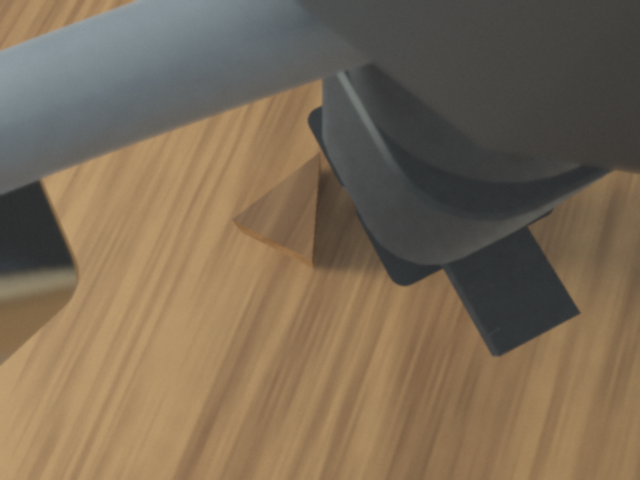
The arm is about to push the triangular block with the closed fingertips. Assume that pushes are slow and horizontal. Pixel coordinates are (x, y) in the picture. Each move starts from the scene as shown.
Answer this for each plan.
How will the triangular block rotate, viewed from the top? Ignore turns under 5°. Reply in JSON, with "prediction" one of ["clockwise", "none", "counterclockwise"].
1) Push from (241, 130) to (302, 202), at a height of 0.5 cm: {"prediction": "clockwise"}
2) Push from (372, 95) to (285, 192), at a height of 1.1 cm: {"prediction": "counterclockwise"}
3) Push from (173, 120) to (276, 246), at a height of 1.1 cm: {"prediction": "counterclockwise"}
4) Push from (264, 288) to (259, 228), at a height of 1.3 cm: {"prediction": "clockwise"}
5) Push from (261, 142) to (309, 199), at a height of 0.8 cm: {"prediction": "clockwise"}
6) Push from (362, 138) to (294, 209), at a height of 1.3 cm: {"prediction": "counterclockwise"}
